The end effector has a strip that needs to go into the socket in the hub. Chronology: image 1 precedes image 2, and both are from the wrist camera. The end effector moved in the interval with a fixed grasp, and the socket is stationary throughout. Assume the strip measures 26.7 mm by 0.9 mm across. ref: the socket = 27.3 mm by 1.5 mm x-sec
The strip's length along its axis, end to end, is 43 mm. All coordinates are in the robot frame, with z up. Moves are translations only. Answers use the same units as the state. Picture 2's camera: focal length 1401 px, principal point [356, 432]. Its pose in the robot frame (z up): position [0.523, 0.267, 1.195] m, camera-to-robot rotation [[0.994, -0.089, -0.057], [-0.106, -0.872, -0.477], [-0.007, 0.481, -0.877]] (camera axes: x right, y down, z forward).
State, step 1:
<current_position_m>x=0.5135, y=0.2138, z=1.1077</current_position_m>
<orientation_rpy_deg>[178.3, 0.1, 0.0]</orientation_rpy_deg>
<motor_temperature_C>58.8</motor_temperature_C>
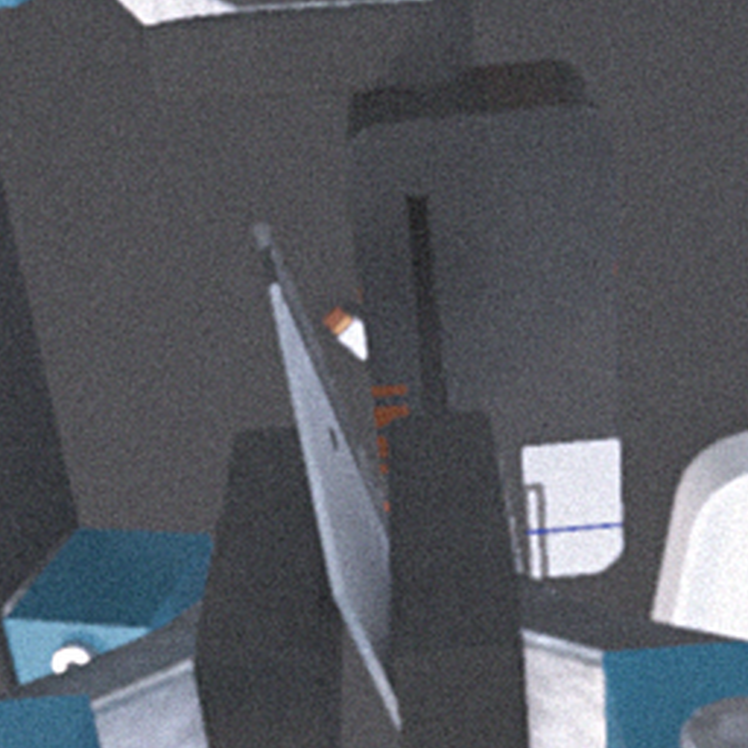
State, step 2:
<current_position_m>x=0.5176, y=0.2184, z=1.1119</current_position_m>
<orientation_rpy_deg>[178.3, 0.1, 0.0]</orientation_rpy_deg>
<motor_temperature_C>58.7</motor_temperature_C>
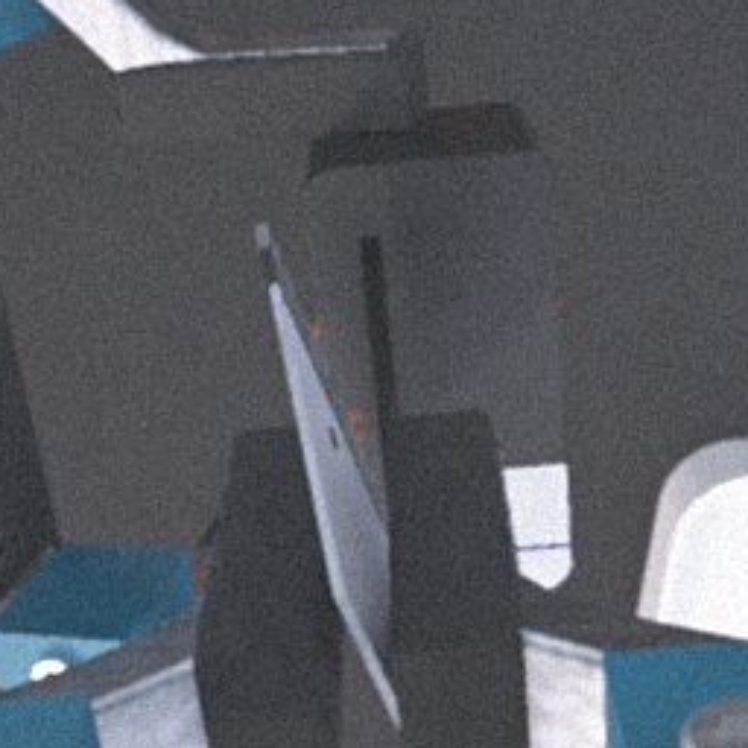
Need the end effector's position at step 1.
x=0.5135, y=0.2138, z=1.1077
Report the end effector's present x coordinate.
0.5176
